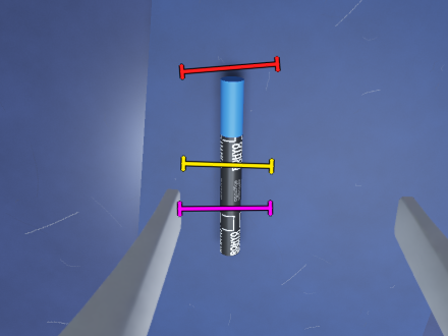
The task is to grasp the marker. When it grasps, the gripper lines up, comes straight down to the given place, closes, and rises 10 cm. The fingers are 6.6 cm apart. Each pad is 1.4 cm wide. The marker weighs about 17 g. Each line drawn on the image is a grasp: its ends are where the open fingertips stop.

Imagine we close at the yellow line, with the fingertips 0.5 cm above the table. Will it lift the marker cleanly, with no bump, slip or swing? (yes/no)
yes
